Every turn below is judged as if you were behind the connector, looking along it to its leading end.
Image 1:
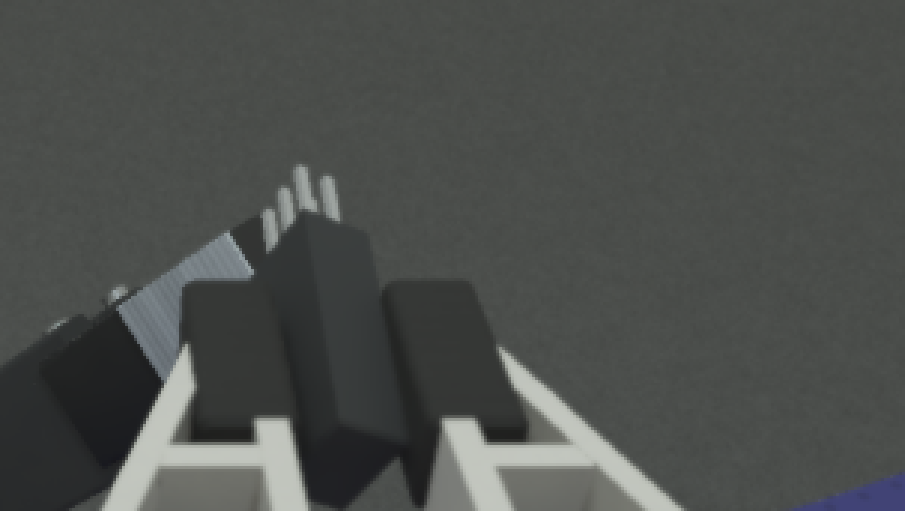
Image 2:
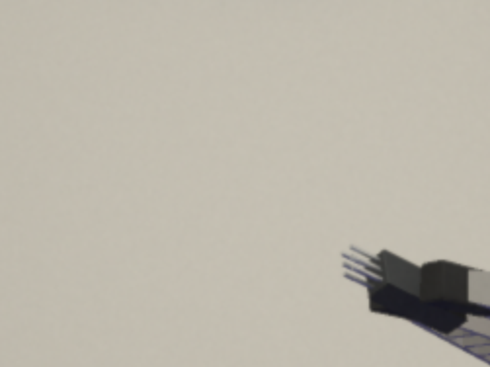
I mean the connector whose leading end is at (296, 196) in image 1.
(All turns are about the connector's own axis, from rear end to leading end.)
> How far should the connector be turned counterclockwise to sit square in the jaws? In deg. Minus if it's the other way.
25
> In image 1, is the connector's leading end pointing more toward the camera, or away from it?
Away
